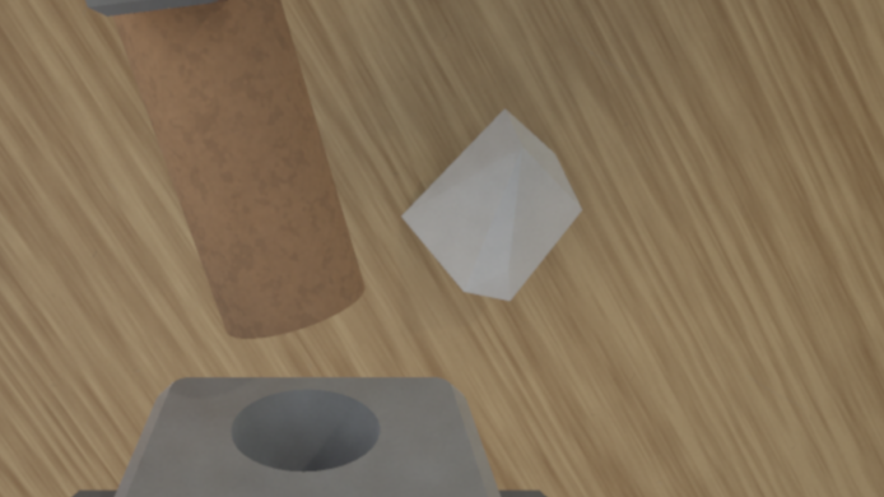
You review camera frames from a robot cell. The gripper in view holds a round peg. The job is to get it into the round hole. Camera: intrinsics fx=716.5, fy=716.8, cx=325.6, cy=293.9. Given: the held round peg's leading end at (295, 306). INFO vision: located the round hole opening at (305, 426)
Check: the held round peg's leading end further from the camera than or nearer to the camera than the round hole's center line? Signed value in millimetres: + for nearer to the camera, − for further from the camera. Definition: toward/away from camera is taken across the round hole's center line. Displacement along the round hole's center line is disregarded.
-5.3
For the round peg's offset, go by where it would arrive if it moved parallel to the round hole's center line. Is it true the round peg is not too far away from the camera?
No
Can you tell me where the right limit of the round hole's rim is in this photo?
(379, 425)
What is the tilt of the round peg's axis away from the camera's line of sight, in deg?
73°
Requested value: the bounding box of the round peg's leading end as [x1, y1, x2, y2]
[225, 278, 364, 338]
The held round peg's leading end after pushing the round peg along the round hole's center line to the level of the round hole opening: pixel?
(296, 403)
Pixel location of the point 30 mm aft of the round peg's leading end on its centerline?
(209, 44)
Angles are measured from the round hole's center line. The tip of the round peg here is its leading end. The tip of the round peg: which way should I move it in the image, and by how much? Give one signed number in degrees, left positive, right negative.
16°
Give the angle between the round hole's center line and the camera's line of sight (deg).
57°
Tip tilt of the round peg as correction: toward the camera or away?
As correction, the tip should be tilted 6° away from the camera.
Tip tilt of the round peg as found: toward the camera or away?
As found, the tip is tilted 6° toward the camera.
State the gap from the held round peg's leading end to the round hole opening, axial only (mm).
12.9 mm
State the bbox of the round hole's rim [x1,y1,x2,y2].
[231, 389, 379, 471]
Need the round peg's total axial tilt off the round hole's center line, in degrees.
17°
